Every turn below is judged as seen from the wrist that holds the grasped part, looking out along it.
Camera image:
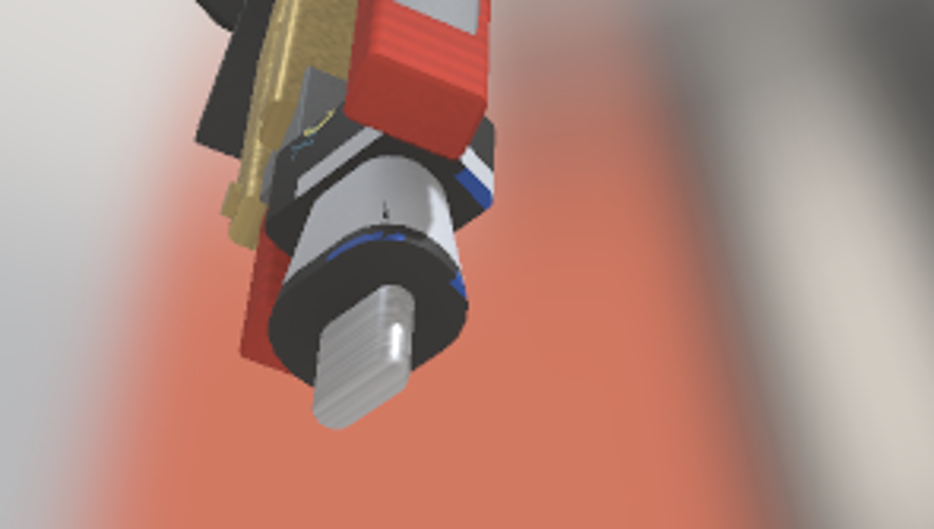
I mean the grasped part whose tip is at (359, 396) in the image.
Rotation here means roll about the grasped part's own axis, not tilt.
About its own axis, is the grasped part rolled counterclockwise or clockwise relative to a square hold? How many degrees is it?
26.3° counterclockwise
